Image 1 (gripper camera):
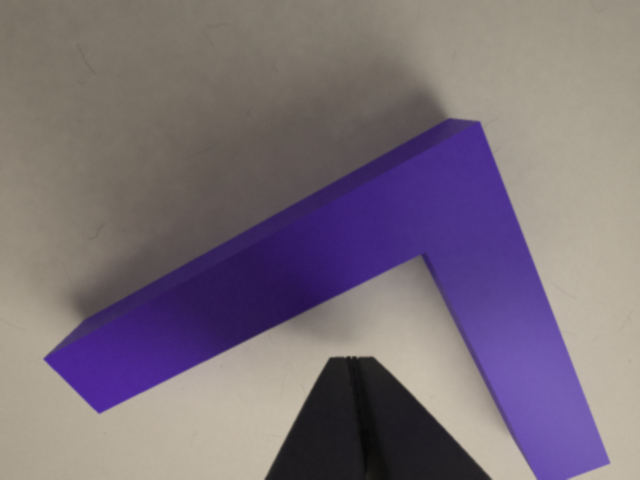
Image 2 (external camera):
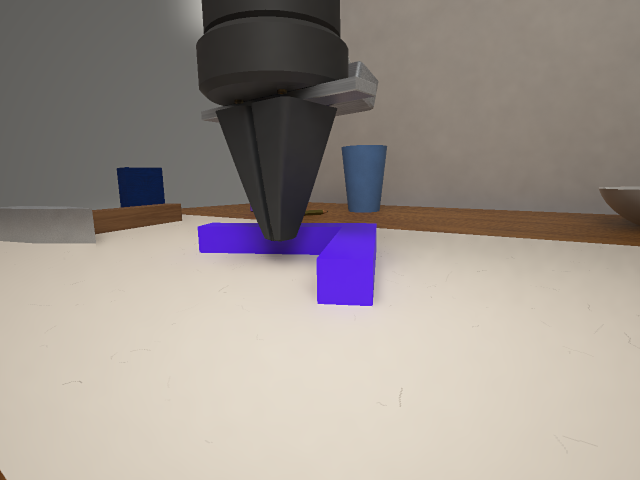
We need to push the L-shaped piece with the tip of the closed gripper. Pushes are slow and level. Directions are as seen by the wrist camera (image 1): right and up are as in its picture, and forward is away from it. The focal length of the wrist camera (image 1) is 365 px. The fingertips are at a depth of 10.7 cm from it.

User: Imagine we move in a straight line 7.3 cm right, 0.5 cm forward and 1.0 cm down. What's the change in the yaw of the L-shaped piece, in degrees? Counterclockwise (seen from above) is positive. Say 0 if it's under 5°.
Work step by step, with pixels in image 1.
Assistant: The push goes from (350, 374) to (587, 401).
In image 1, it goes mostly right.
The center of mass is at (379, 308). Projected to the push's height, it's at (382, 318).
The push's line passes below the center of mass.
Pushing right, below the center of mass, turns it counterclockwise.
Answer: 17

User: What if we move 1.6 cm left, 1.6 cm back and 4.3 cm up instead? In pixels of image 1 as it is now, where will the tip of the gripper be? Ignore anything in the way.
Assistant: (292, 227)

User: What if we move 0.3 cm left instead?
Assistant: (339, 374)
